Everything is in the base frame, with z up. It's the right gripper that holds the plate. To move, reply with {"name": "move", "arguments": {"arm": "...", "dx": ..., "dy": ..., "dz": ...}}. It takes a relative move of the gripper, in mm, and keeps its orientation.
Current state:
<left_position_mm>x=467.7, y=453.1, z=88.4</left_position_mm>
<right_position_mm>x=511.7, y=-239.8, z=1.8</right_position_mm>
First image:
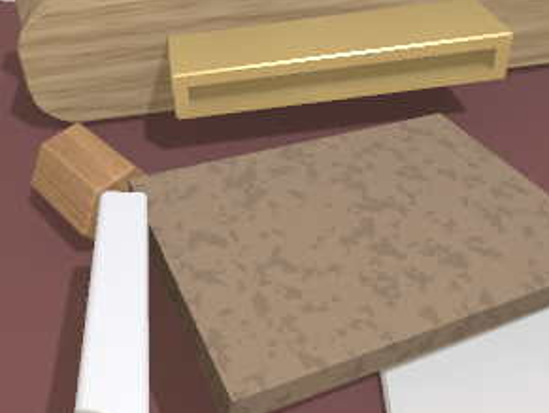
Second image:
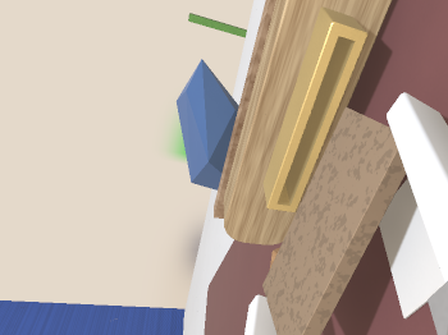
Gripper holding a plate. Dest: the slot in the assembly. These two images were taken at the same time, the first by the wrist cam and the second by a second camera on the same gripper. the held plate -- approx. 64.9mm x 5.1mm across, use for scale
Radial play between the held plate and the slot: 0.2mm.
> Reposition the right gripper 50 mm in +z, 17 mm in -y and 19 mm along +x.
{"name": "move", "arguments": {"arm": "right", "dx": 19.0, "dy": -17.0, "dz": 50.0}}
